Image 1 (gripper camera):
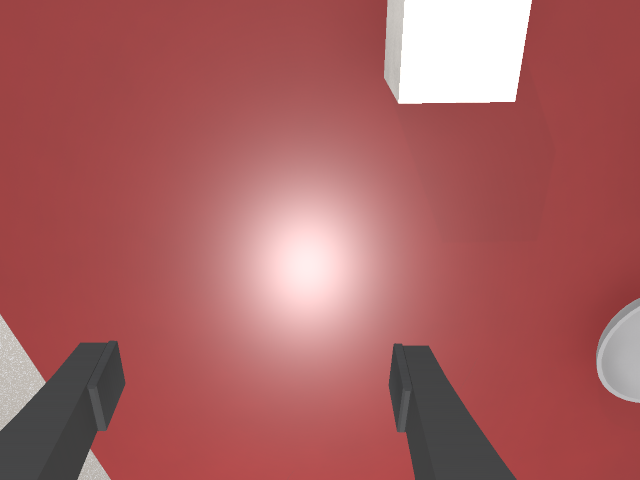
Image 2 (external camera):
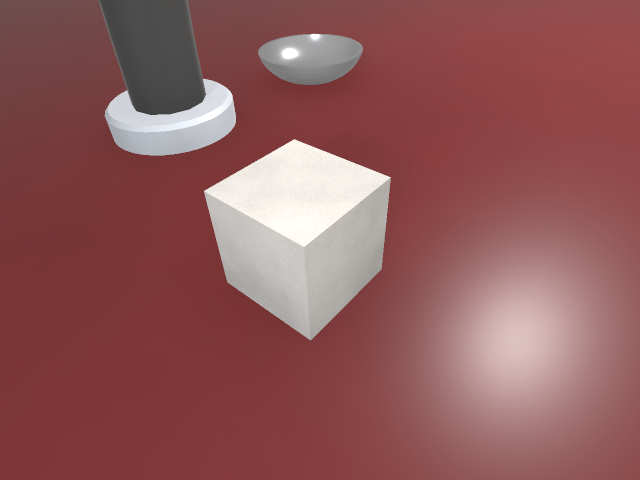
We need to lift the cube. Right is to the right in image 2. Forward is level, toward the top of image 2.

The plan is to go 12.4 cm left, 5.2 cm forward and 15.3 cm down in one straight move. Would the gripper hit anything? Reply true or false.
true
